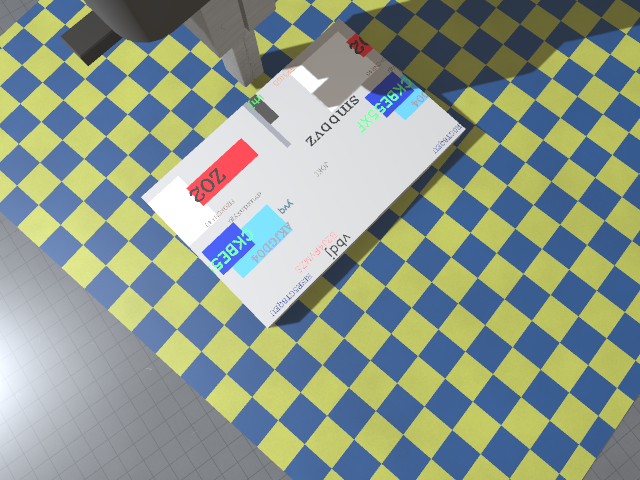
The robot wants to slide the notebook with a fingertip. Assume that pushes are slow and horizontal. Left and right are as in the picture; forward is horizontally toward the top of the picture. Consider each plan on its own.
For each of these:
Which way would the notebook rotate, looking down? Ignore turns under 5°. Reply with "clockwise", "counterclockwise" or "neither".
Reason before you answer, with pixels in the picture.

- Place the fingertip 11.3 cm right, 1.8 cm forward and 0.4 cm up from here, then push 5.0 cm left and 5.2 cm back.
Center of mass: (306, 166)
Path: (434, 39) to (350, 120)
The line of the push goes through the center of mass.
That leaves almost no lever to turn it.
Answer: neither

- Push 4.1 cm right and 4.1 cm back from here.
Center of mass: (306, 166)
Path: (244, 70) to (313, 134)
Looking along the push, its line passes 1.7 cm left of the center of mass.
Pushing on the left turns it clockwise.
Answer: clockwise

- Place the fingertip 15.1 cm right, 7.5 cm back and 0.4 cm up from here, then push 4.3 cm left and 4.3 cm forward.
Center of mass: (306, 166)
Path: (510, 188) to (429, 117)
Looking along the push, its line passes 7.0 cm right of the center of mass.
Pushing on the right turns it counterclockwise.
Answer: counterclockwise

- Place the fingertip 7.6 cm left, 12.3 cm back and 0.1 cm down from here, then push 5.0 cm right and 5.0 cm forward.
Center of mass: (306, 166)
Path: (98, 276) to (194, 188)
Looking along the push, its line passes 3.6 cm left of the center of mass.
Pushing on the left turns it clockwise.
Answer: clockwise

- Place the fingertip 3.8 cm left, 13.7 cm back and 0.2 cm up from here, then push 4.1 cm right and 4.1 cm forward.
Center of mass: (306, 166)
Path: (164, 301) to (243, 226)
The line of the push goes through the center of mass.
That leaves almost no lever to turn it.
Answer: neither

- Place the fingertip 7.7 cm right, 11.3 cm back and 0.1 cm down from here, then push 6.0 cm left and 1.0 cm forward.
Center of mass: (306, 166)
Path: (379, 258) to (270, 240)
Looking along the push, its line passes 4.5 cm left of the center of mass.
Pushing on the left turns it clockwise.
Answer: clockwise
